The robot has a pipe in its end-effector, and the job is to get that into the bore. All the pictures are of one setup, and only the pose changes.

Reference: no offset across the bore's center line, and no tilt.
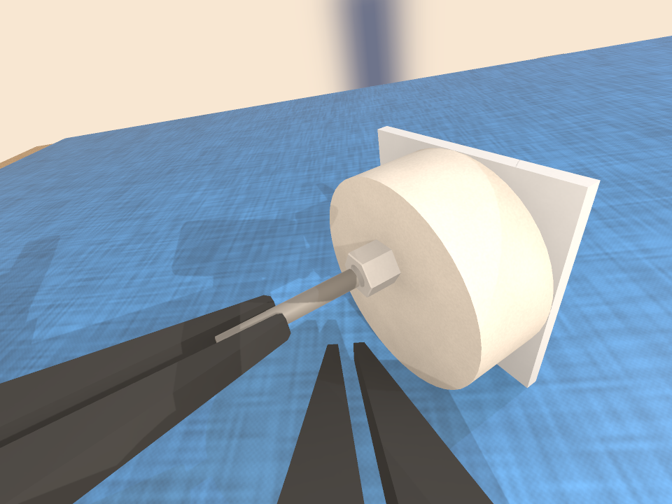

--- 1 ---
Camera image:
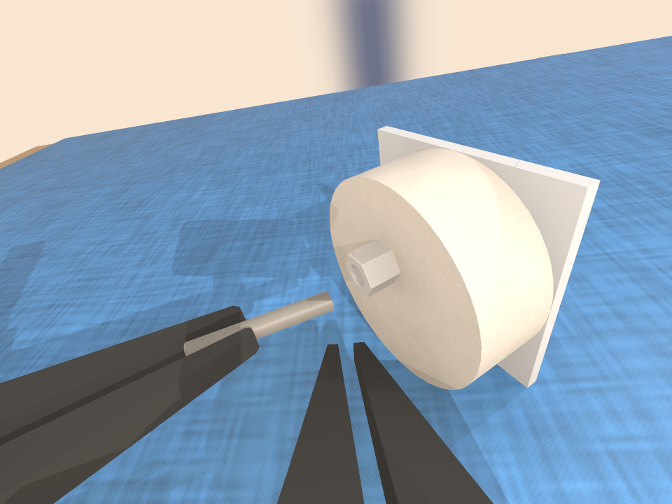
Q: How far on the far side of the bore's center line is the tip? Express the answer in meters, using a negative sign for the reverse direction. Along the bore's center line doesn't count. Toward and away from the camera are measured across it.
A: 0.0023
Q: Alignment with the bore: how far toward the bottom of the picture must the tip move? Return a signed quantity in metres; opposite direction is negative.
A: -0.0032
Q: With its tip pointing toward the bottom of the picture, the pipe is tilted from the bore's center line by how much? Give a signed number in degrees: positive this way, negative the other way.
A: 7.5
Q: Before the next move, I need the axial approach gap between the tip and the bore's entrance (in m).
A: 0.0117 m

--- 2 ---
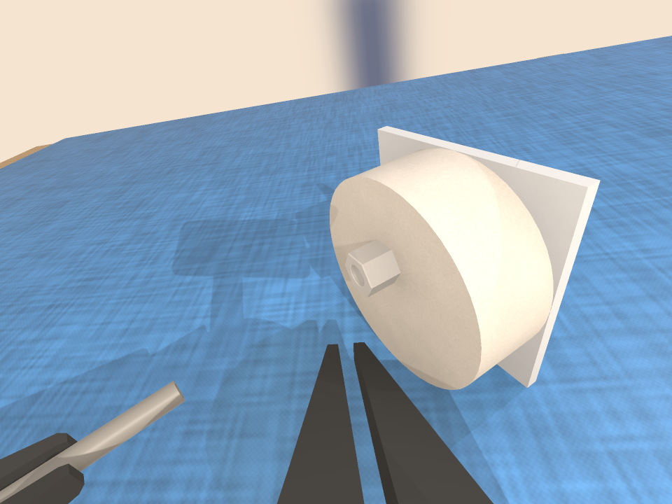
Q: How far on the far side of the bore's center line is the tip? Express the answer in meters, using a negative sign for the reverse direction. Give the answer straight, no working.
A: 0.0058
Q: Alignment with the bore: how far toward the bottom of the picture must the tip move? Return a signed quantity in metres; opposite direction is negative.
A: -0.0056
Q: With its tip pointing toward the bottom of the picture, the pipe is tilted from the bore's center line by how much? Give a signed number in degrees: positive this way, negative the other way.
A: -5.4
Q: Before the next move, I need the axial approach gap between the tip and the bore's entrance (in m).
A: 0.0640 m

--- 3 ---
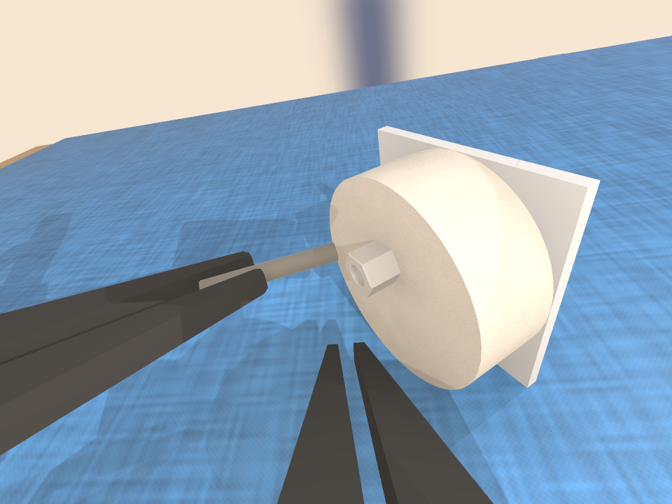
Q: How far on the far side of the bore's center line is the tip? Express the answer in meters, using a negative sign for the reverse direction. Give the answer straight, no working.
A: 0.0058
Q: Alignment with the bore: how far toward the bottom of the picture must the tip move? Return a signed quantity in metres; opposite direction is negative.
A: 0.0110
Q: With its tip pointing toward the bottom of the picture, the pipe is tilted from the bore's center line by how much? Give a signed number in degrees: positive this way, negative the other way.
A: 9.7
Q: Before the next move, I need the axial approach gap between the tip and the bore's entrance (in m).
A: 0.0010 m

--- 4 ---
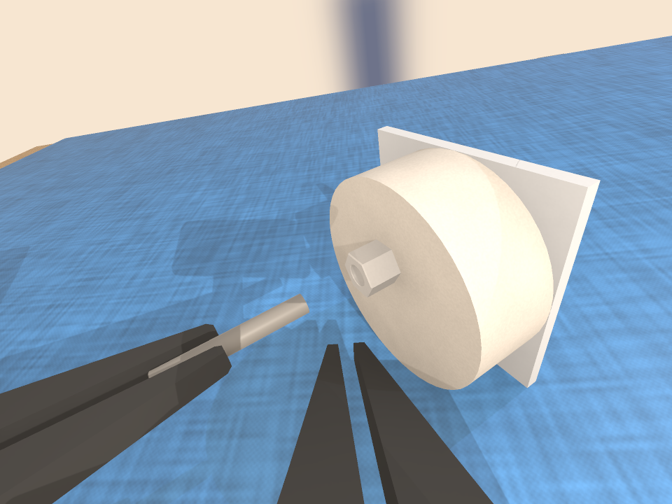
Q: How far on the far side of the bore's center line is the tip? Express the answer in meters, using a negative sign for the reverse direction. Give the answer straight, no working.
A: -0.0001
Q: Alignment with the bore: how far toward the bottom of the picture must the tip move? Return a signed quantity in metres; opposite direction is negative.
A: 0.0001
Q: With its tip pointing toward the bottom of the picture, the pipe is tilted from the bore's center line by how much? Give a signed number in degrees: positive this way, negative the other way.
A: -0.5
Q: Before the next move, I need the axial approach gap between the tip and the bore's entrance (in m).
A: 0.0205 m

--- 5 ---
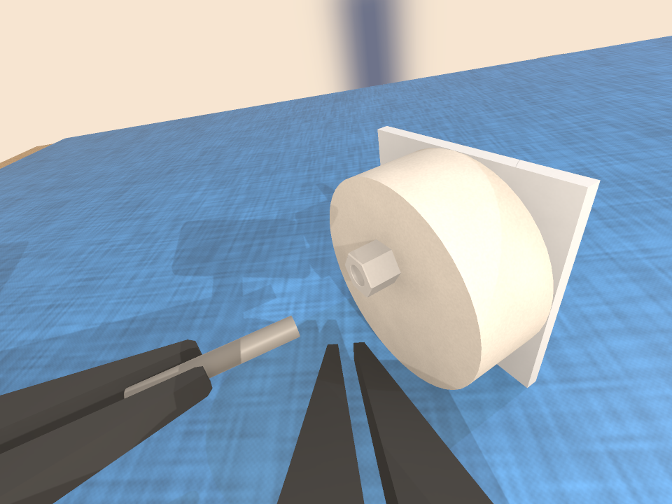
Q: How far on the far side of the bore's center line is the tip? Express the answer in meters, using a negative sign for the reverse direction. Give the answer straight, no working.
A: -0.0052
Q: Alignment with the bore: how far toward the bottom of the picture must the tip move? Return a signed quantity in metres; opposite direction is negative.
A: -0.0049
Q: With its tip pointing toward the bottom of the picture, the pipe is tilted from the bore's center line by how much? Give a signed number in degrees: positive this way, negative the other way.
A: 4.0
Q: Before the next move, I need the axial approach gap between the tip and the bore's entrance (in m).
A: 0.0270 m

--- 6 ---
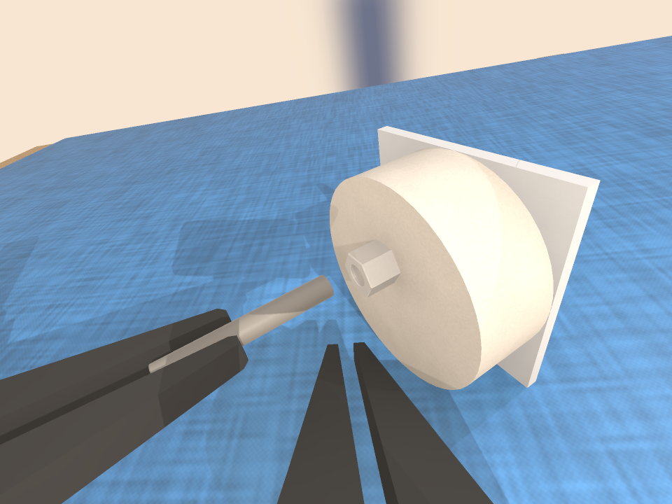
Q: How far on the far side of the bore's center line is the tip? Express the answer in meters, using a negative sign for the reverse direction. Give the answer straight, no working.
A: -0.0154
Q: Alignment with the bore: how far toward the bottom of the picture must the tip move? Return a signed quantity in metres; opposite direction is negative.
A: 0.0016
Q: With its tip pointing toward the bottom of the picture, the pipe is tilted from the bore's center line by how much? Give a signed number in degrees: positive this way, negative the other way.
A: -1.0
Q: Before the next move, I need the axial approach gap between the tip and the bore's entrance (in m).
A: 0.0156 m

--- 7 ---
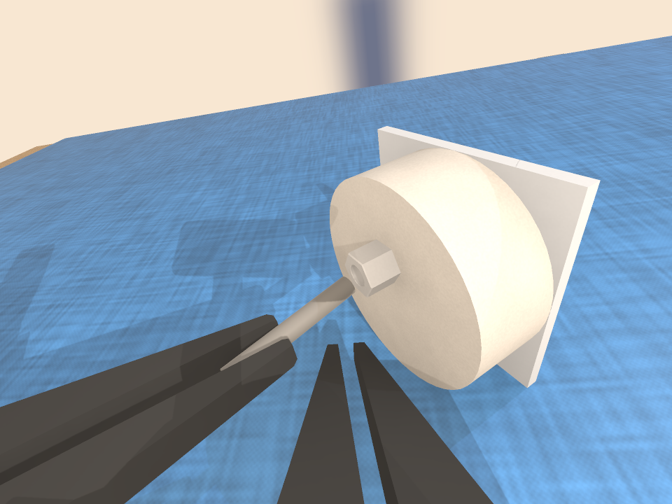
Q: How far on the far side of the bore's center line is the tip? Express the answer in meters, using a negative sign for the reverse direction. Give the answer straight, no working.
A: 0.0011
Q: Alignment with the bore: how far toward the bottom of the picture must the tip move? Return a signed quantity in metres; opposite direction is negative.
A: -0.0013
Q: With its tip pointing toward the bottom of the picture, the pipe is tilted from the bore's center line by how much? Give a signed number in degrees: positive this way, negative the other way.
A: -9.2
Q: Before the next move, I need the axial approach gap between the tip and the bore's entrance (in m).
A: 0.0040 m
